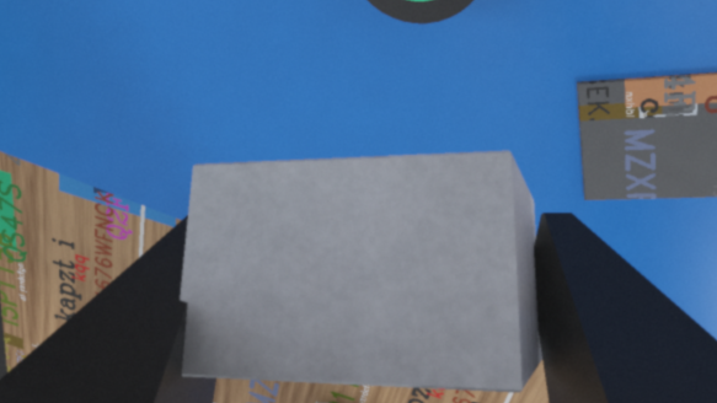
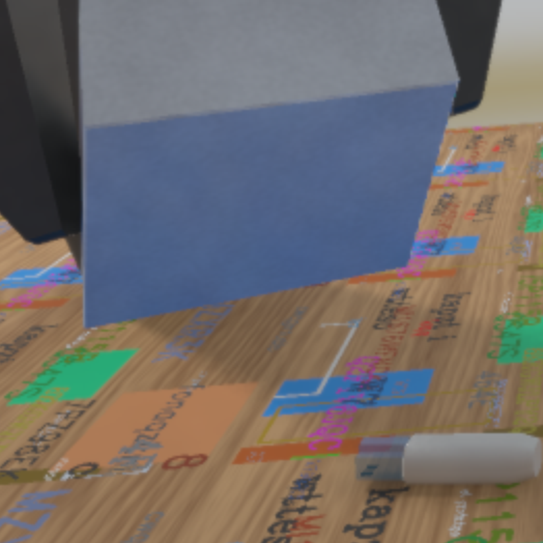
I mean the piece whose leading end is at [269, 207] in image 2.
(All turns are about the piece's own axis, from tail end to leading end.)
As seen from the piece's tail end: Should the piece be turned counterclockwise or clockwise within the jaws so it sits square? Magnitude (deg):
Clockwise, 16°

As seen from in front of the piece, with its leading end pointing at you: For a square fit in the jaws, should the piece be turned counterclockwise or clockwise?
Counterclockwise
